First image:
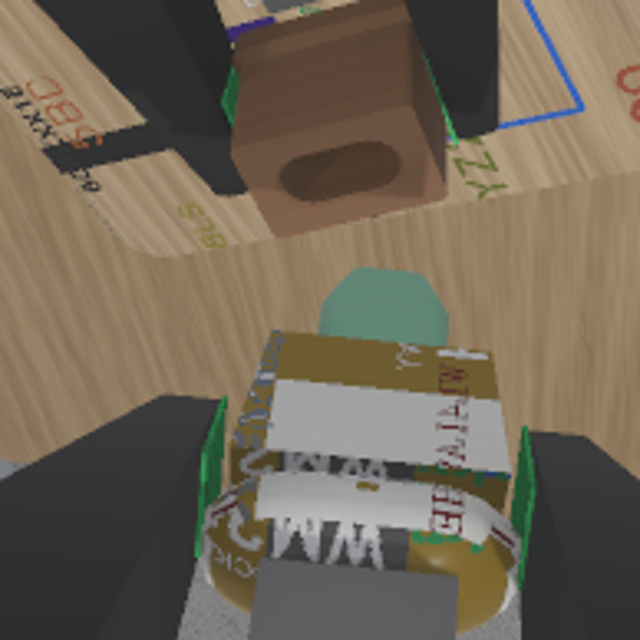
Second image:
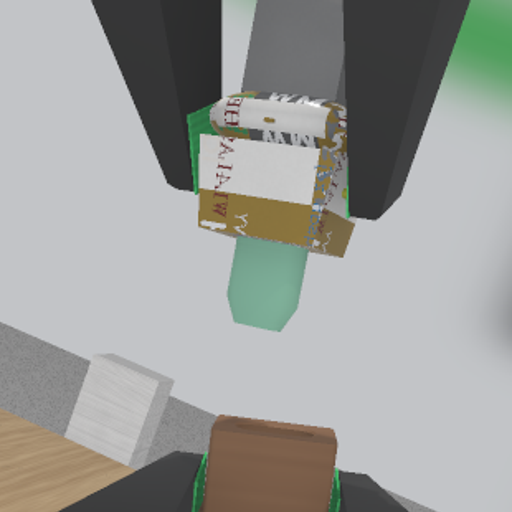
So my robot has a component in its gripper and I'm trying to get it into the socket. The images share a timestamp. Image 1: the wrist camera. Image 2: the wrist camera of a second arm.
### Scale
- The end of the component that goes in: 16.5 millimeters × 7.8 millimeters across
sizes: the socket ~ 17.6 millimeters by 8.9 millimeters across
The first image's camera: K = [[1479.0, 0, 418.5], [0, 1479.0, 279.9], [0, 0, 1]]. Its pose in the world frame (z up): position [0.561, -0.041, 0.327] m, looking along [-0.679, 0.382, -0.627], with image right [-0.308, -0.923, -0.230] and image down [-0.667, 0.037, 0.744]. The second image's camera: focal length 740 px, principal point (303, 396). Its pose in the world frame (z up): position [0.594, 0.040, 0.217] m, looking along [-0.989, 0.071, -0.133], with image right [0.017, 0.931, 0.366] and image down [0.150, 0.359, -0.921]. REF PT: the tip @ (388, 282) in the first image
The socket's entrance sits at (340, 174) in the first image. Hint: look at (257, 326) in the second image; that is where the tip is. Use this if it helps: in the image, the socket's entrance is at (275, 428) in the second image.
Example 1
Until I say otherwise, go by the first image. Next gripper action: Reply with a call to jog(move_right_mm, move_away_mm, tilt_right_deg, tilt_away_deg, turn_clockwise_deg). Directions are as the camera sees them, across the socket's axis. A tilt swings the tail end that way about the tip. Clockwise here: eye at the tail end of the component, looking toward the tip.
jog(-7.0, 0.7, 3, -2, -23)
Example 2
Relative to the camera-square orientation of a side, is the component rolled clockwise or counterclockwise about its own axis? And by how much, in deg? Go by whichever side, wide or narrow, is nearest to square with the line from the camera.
0 deg
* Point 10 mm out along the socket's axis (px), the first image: (337, 223)
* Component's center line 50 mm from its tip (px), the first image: (354, 620)
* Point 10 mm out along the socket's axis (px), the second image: (281, 384)
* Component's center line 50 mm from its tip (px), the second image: (300, 92)
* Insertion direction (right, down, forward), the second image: [-0.13, 0.98, 0.15]
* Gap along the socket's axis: 22 mm
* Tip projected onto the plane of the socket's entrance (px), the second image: (245, 423)
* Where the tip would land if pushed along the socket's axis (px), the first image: (390, 172)
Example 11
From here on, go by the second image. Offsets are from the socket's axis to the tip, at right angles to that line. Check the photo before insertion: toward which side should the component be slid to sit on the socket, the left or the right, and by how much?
The right, 7 mm
